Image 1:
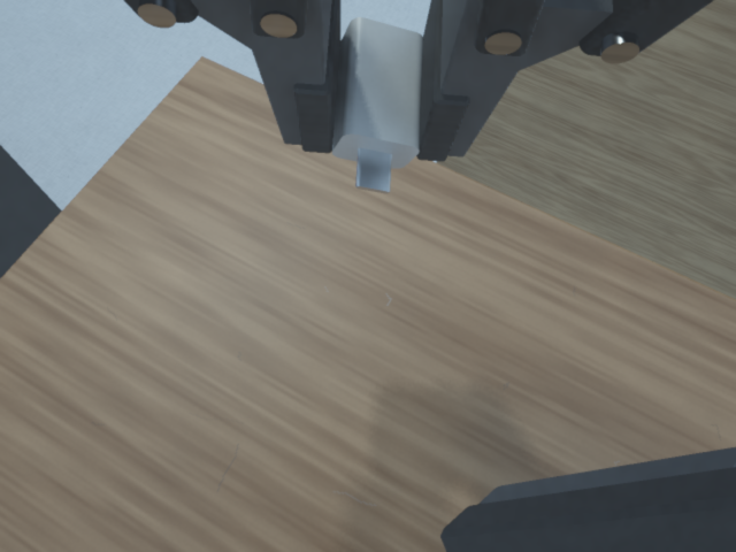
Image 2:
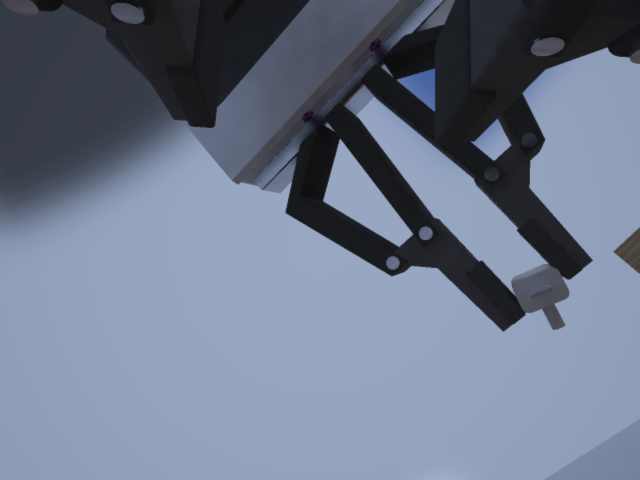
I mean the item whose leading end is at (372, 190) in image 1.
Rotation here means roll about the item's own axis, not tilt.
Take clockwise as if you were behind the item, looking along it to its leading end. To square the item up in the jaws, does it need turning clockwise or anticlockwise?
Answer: clockwise
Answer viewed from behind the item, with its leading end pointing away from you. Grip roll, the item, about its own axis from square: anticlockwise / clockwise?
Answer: anticlockwise
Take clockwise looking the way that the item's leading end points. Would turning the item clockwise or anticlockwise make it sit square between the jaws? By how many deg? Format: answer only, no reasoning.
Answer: 16° clockwise
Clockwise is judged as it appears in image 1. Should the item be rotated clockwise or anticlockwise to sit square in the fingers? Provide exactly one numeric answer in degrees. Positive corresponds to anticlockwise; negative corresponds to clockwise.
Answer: +16
